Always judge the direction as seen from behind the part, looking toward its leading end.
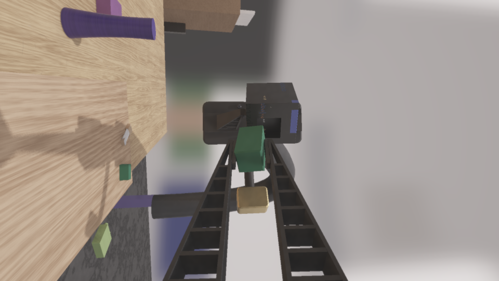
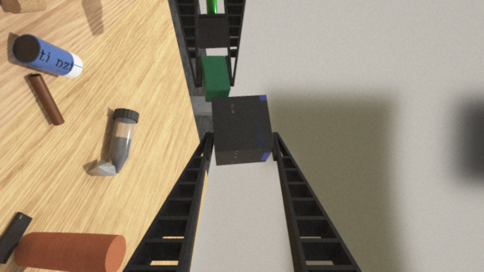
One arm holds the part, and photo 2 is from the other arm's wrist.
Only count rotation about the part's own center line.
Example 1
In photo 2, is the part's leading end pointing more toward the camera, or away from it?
toward
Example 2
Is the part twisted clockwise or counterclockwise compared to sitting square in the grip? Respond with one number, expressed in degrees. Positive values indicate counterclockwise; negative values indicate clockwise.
+8
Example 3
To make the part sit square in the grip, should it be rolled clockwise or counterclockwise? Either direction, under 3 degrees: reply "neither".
clockwise
